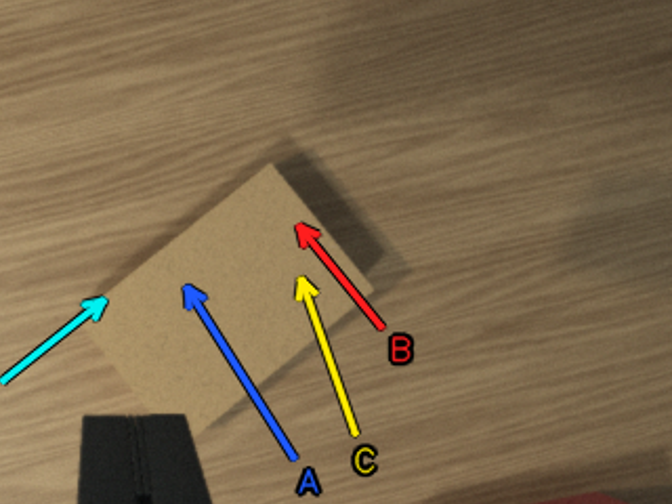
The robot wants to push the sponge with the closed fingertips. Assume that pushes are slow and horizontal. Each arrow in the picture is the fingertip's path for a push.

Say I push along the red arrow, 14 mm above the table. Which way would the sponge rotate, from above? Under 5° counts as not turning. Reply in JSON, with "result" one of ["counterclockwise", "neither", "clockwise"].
{"result": "counterclockwise"}
